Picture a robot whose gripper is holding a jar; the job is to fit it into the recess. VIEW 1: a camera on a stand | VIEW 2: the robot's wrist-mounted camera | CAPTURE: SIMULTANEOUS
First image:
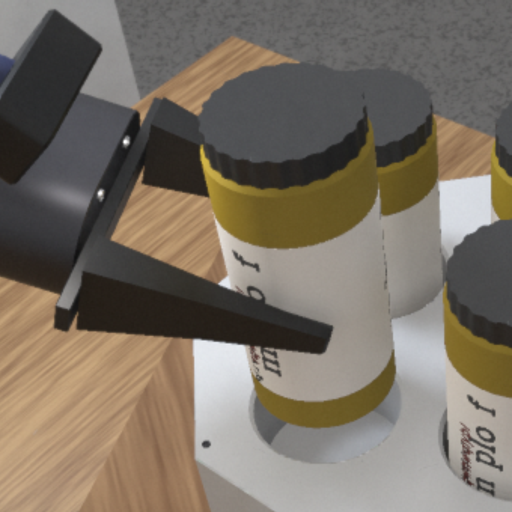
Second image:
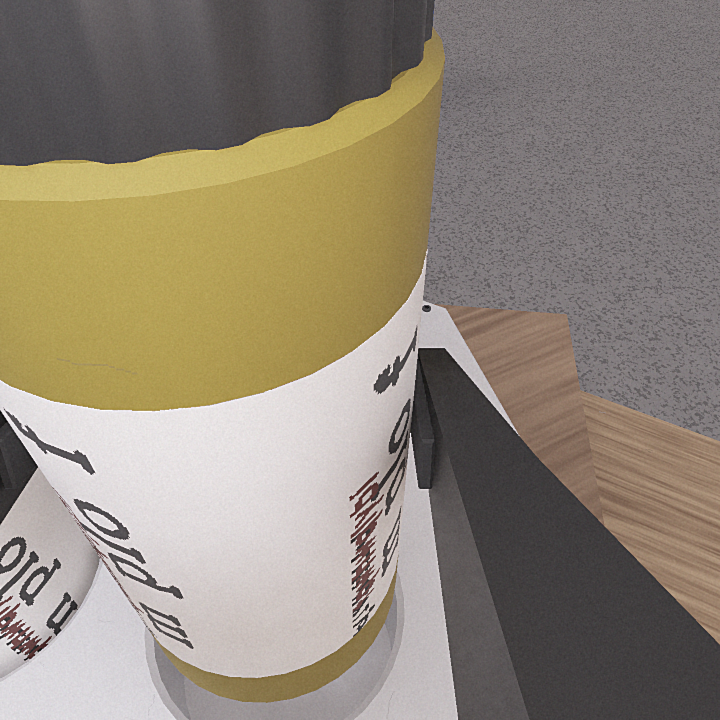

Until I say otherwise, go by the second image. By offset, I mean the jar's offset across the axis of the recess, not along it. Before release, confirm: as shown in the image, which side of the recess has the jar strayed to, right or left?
Right
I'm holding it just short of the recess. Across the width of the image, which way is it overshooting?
To the right.
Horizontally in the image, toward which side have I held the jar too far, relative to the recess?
The right.
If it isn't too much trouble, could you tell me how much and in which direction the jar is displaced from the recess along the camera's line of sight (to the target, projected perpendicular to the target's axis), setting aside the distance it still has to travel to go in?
1.0 mm away from the camera
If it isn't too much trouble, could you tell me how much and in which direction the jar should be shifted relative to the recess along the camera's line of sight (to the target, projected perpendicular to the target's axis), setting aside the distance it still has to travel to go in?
1.0 mm toward the camera
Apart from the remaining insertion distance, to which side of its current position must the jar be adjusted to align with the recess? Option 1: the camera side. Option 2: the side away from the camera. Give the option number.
1
